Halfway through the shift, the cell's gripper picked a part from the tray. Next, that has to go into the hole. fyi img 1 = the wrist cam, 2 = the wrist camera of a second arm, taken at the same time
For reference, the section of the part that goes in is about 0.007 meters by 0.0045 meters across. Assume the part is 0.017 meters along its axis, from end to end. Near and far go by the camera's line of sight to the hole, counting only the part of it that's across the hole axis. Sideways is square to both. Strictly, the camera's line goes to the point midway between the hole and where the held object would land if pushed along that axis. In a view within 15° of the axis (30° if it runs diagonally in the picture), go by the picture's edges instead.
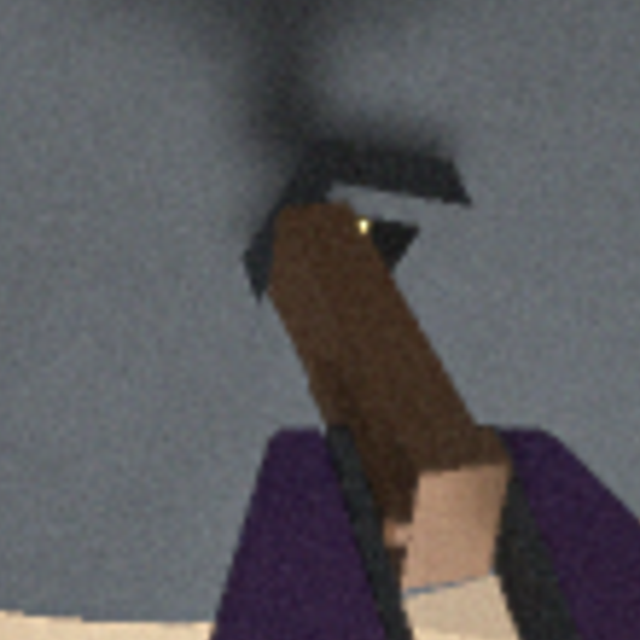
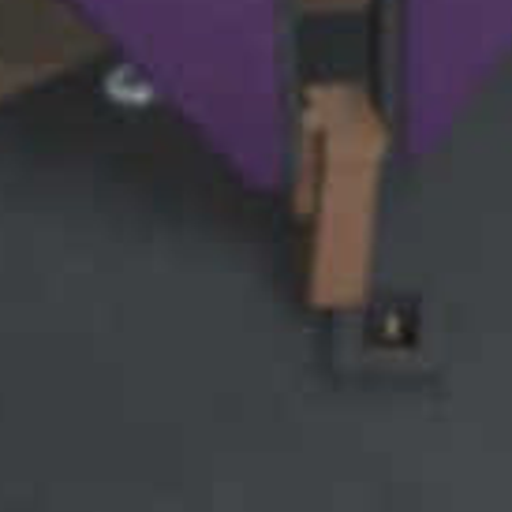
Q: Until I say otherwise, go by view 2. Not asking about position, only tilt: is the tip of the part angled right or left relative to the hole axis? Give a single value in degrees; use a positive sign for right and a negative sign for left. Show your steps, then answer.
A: Tip at (328, 284)
10 mm back along its center line: (337, 186)
If it were straight, that would be at (327, 195)
The difference has a component of 9.6 px right
At about 11.9 px/mm, that's 9.6 / 11.9 = 0.8 mm
Its tail end leans asin(0.8 / 10) = 5° that way, so its tip points left
Answer: -5
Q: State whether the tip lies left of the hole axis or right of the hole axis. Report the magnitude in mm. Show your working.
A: Tip at (328, 284), hole at (392, 318)
Gap along the axis ≈ 1.6 mm
Pushed straight in, it lands at (328, 297)
Its miss has a component of 63.8 px left
Scale that way ≈ 11.45 px/mm
Offset = 63.8 / 11.45 = 5.6 mm
Answer: 5.6 mm left
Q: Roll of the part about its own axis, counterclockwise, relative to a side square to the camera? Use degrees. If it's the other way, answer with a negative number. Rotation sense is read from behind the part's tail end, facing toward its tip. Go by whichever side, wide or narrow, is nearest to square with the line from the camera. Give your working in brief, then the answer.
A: Across its tip, its midline runs from (303, 286) to (353, 282)
Square to the camera, that would run from (302, 282) to (354, 286)
So it's rolled about 15° counterclockwise
Answer: 15
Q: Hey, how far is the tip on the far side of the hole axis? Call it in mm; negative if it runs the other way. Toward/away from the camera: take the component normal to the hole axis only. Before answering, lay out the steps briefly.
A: View 2: tip at (328, 284), hole at (392, 318)
View 1: tip at (305, 243), hole at (363, 257)
Let g be the gap along the axis, d the offset away from view 2's camera, and s the offset to the right in view 2
s ≈ -5.6 mm
In view 2 it looks 2.9 mm out along the axis: 0.73 g + 0.69 d + 0.01 s = 2.9
In view 1 it looks -1.5 mm out along the axis: 0.85 g - 0.43 d + 0.31 s = -1.5
Solving: g = 1.6 mm, d = 2.6 mm
Answer: 2.6
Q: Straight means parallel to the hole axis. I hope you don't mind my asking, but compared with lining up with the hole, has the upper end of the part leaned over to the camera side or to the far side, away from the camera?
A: Far side
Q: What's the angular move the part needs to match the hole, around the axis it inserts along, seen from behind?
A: 16 degrees clockwise
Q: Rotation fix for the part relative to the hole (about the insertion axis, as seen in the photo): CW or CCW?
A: CW
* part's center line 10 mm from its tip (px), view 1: (385, 395)
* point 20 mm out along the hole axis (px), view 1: (500, 615)
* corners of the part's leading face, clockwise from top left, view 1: (276, 204), (346, 196), (334, 281), (266, 290)
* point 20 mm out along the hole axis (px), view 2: (396, 135)
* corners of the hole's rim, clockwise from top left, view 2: (366, 288), (421, 290), (418, 348), (361, 346)
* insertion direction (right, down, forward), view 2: [0.07, 0.65, 0.76]
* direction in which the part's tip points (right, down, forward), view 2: [-0.02, 0.74, 0.67]
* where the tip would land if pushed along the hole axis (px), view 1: (297, 219)
